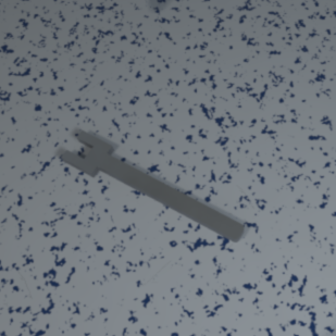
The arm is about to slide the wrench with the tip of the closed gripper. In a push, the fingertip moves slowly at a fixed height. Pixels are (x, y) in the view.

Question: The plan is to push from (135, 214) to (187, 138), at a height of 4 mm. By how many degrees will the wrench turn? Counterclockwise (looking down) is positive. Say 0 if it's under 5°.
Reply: 37
